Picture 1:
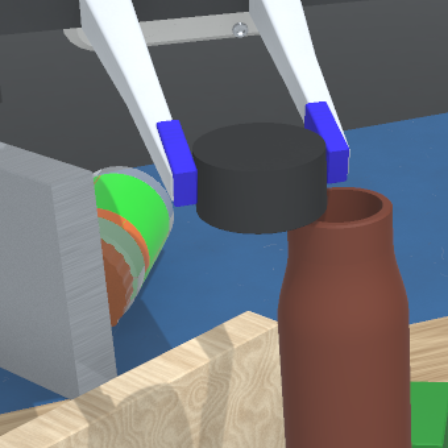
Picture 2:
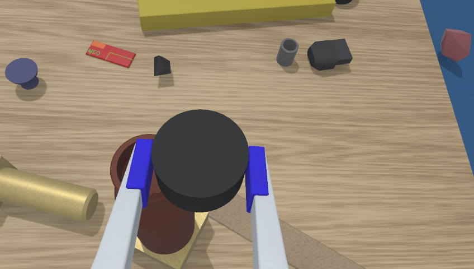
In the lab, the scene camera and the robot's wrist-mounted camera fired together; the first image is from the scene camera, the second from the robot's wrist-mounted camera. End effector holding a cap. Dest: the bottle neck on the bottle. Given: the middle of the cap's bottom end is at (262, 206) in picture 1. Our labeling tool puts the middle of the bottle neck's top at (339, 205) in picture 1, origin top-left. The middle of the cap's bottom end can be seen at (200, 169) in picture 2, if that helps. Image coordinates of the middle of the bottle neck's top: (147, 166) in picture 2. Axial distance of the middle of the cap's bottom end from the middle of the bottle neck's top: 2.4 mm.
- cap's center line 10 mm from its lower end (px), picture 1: (260, 172)
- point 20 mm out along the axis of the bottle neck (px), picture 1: (336, 135)
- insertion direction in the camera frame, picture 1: [-0.02, 0.92, 0.40]
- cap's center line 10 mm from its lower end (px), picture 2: (200, 159)
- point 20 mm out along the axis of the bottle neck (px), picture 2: (141, 146)
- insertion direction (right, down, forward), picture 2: [-0.11, 0.42, 0.90]
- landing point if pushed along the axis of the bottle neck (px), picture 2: (200, 172)
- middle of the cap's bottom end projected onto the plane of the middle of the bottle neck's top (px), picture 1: (262, 215)
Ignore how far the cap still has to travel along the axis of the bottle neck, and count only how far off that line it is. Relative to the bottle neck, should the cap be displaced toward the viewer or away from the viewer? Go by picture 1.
Away from the viewer
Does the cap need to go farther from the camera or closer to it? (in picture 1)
Farther from the camera, by 4 mm.
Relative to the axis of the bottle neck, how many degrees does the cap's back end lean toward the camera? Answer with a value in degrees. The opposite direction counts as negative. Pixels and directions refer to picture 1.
+2.2
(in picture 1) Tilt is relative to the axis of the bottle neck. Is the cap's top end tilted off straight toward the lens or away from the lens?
Toward the lens, 2.2 degrees.
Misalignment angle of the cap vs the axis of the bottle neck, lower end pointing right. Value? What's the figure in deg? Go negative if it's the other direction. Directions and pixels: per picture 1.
-1.3
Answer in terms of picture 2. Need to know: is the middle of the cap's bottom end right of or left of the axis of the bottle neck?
right
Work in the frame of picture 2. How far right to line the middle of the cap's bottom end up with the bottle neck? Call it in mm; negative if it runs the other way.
-20
